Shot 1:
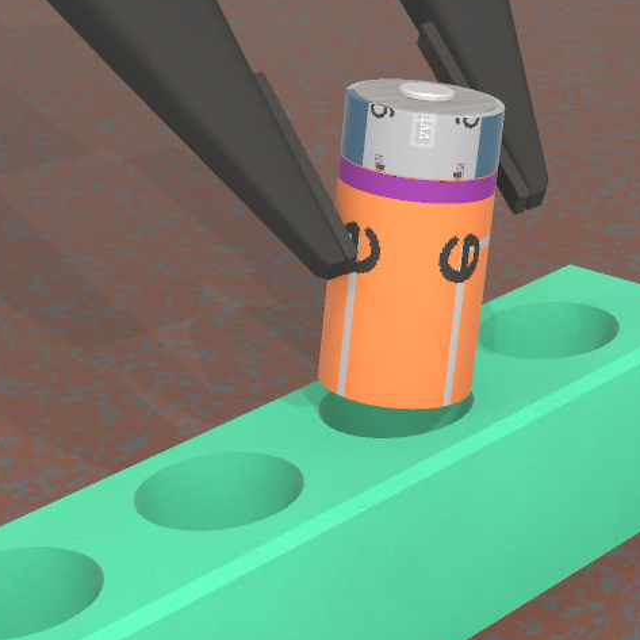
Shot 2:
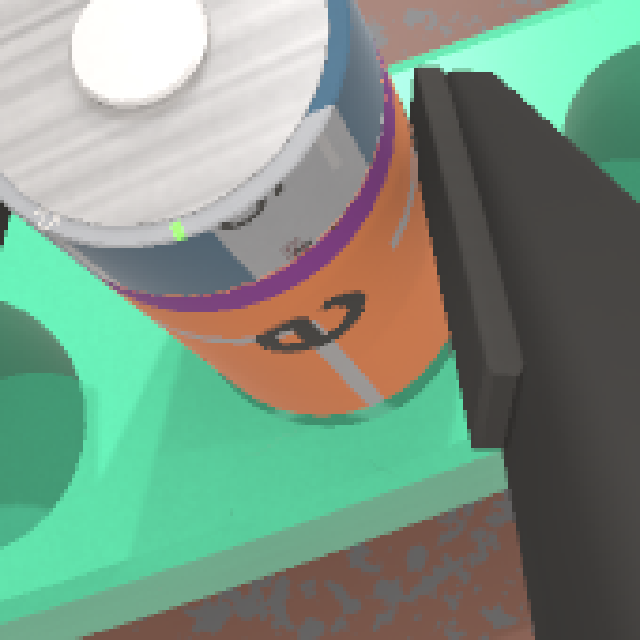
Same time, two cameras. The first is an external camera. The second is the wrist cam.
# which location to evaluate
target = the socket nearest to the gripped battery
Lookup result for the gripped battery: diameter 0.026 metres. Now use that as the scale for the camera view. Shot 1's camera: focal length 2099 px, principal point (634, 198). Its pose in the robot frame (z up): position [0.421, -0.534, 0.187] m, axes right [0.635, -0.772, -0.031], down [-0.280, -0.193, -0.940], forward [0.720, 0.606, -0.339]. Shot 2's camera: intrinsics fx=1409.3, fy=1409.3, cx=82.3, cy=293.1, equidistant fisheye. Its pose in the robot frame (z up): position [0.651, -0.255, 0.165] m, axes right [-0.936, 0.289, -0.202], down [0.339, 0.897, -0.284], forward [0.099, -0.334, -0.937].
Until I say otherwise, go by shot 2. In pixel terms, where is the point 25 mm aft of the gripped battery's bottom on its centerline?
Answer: (254, 186)
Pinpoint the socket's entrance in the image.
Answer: (329, 290)
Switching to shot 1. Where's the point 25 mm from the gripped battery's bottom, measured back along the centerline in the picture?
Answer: (410, 242)
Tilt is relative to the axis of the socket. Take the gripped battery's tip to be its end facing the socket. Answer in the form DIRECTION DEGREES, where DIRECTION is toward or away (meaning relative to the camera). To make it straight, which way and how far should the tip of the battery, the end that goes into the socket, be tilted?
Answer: away 4
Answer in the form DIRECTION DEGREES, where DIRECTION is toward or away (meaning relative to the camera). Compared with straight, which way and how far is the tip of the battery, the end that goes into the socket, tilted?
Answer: toward 4
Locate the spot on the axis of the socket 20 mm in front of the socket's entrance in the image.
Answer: (388, 294)
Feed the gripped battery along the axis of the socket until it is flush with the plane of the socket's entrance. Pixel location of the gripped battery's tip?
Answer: (396, 403)
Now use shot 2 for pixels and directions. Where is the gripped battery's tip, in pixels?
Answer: (327, 279)
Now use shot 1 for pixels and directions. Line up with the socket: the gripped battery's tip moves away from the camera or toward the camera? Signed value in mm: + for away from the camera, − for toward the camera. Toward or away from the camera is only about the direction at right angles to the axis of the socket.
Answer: 0.0
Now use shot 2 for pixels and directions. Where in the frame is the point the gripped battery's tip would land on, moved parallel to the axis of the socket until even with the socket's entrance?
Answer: (328, 290)
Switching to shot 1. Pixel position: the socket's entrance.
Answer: (396, 403)
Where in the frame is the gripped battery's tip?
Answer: (394, 383)
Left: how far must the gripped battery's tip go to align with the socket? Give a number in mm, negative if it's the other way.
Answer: 0.0
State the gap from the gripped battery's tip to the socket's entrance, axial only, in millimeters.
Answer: 3.8
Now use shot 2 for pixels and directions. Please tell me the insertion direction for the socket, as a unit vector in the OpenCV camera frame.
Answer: [0.20, 0.28, 0.94]
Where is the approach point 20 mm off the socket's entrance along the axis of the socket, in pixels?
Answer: (320, 221)
